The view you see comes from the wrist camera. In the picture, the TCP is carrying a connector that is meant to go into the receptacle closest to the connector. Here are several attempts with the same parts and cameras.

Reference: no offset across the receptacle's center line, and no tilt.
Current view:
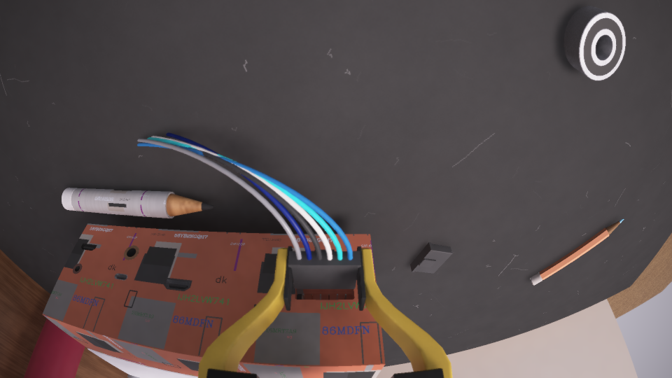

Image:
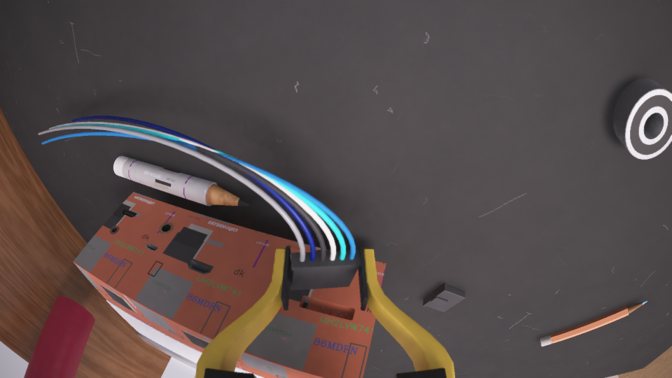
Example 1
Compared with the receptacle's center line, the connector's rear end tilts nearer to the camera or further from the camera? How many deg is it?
1 degree nearer
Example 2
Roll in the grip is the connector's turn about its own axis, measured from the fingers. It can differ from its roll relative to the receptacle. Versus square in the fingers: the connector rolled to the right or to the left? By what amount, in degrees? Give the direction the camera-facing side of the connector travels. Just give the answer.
10 degrees right
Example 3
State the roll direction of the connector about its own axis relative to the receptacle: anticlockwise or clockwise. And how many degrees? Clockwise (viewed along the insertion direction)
25 degrees anticlockwise
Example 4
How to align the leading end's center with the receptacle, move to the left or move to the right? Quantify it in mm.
5.0 mm right
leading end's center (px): (319, 282)
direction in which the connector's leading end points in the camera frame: [-0.20, 0.72, 0.66]

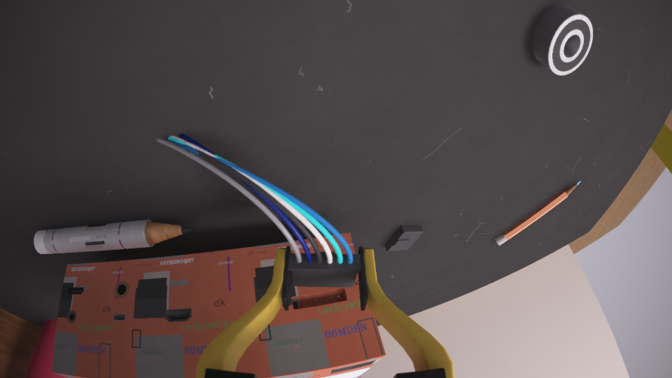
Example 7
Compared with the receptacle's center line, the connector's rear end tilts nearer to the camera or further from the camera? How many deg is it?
0 degrees
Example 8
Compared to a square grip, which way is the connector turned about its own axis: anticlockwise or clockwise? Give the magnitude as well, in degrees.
0 degrees
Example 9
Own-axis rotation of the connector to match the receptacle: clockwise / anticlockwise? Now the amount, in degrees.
12 degrees anticlockwise
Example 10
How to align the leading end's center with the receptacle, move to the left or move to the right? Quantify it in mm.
1.6 mm left
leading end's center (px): (323, 280)
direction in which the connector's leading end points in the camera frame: [-0.06, 0.65, 0.76]

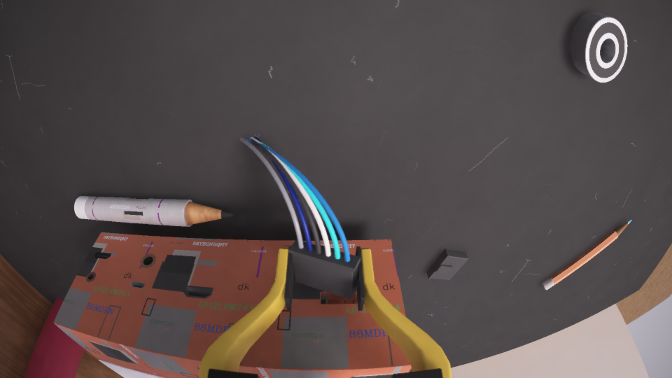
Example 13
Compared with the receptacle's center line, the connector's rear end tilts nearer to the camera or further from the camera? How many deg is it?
7 degrees further
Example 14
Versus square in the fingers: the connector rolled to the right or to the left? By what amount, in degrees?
25 degrees left
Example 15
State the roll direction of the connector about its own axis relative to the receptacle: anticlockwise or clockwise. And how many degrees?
24 degrees clockwise
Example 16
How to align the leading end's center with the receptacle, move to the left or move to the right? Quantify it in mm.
11.4 mm right
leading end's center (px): (326, 285)
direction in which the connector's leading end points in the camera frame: [0.03, 0.86, 0.52]

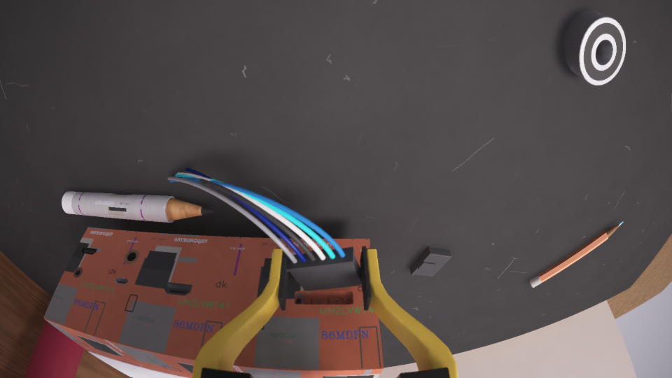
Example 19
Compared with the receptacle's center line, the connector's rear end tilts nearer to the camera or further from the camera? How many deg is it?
0 degrees
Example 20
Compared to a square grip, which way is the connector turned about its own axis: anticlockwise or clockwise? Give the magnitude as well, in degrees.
4 degrees clockwise
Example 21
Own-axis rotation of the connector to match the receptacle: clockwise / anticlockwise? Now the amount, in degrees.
4 degrees anticlockwise
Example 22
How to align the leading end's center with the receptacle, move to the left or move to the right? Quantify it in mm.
4.4 mm left
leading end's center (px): (333, 282)
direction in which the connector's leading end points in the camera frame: [0.30, 0.71, 0.64]

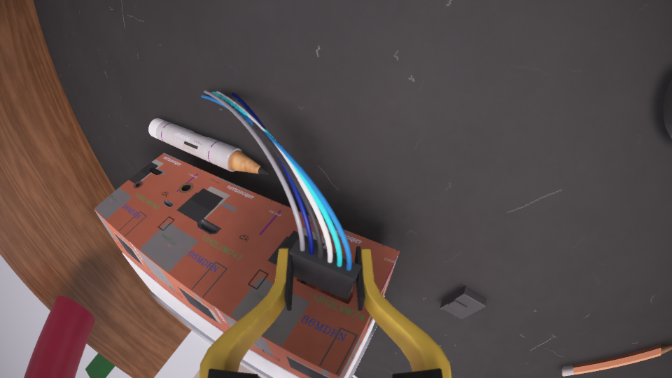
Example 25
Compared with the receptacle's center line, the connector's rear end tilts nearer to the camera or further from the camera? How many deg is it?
1 degree nearer
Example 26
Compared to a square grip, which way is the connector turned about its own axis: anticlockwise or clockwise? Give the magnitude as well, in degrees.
25 degrees clockwise
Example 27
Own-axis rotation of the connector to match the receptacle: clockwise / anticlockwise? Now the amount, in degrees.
3 degrees clockwise
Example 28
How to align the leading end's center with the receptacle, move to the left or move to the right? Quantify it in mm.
1.2 mm right
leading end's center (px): (322, 282)
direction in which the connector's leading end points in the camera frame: [-0.09, 0.72, 0.68]

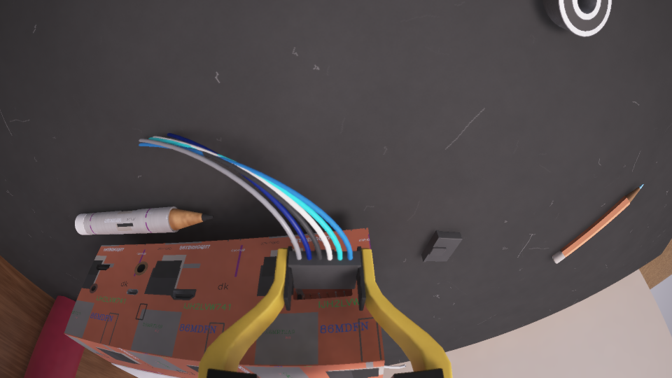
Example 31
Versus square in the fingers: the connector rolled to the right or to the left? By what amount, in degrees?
0 degrees
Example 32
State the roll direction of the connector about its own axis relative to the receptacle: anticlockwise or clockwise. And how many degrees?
1 degree clockwise
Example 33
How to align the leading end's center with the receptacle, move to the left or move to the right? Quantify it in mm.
2.2 mm left
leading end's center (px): (324, 283)
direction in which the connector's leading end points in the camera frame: [-0.03, 0.75, 0.67]

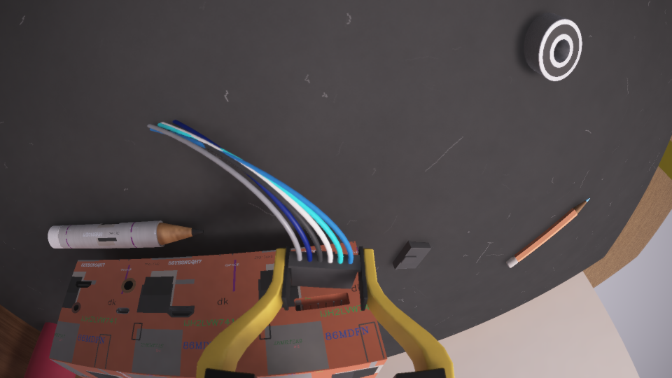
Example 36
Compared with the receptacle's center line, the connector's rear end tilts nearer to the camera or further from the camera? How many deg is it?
6 degrees nearer
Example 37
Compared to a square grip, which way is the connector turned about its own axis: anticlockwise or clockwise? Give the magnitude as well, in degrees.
1 degree clockwise
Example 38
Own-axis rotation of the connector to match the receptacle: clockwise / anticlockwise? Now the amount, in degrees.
10 degrees anticlockwise
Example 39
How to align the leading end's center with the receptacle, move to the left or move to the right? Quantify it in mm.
0.0 mm
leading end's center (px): (321, 281)
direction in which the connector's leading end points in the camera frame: [-0.11, 0.67, 0.73]
